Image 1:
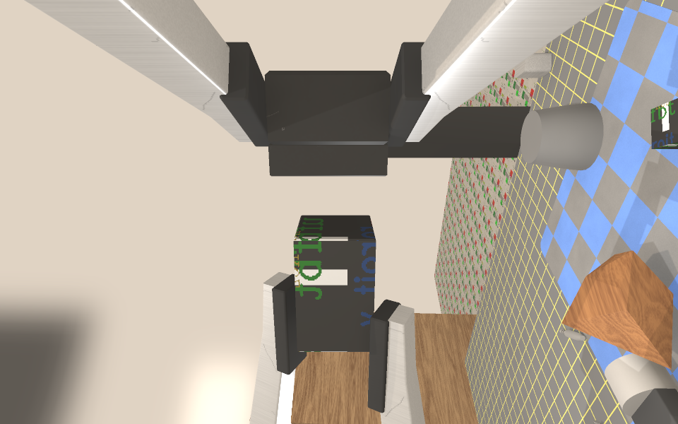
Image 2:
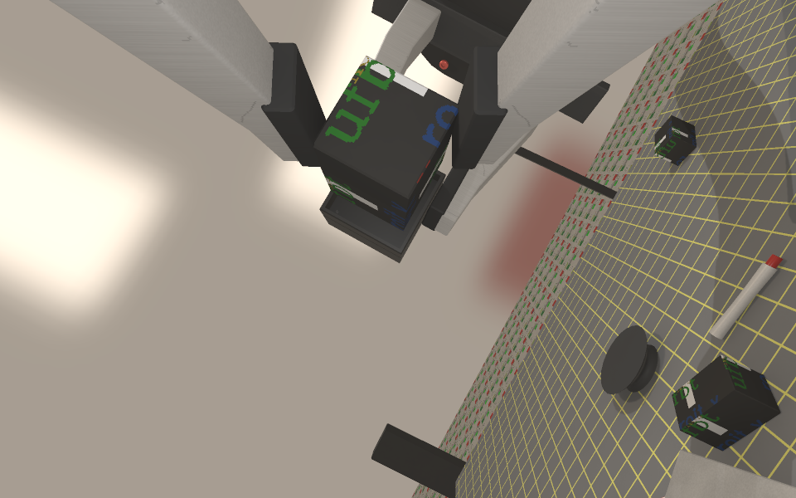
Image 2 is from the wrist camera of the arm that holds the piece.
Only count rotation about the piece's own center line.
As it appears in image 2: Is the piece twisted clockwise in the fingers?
Yes
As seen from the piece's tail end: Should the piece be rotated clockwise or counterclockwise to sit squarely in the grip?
Counterclockwise
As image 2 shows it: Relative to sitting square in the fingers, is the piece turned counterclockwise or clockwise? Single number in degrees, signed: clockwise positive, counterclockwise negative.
+28
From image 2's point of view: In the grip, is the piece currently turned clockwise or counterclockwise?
Clockwise
